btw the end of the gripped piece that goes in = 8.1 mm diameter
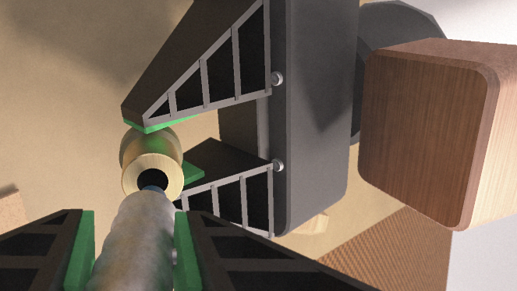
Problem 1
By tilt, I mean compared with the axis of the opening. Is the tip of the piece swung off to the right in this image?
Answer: Yes.
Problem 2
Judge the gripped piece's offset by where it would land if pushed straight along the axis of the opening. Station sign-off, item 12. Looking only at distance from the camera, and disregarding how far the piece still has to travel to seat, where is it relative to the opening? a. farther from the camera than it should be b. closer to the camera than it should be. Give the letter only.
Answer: a
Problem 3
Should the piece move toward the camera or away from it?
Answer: toward
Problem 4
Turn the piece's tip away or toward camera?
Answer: toward
